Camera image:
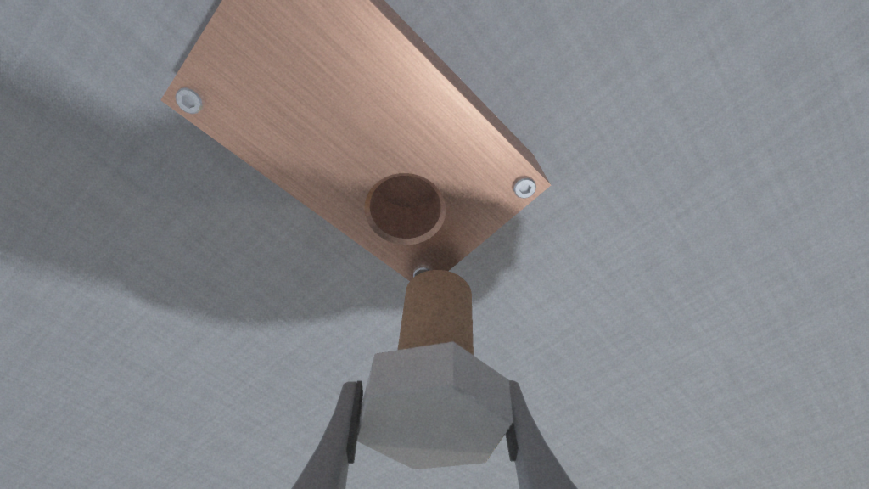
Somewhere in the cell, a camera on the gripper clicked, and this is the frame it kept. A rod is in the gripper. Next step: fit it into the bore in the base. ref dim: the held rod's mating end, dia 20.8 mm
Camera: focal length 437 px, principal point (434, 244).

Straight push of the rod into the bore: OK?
Not yet. Swing the rod's tail end 4.0° to the right and 4.5° nearer to the camera, pivoting on its leading end. Shift the rod 10.0 mm to the left and 26.3 mm nearer to the camera. Then guide it straight in.
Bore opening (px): (405, 210)
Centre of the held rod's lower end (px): (438, 294)
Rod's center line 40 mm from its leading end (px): (432, 410)
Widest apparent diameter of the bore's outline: 72 px
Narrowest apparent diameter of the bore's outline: 63 px
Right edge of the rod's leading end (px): (471, 296)
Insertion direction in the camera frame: [-0.02, -0.55, 0.84]
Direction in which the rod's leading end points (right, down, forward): [0.05, -0.61, 0.79]
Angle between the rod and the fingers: 6.0°
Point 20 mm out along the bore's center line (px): (402, 248)
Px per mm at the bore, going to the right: 3.4
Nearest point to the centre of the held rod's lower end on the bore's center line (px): (404, 222)
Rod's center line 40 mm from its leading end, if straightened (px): (444, 402)
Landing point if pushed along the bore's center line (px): (437, 281)
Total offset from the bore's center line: 28.1 mm
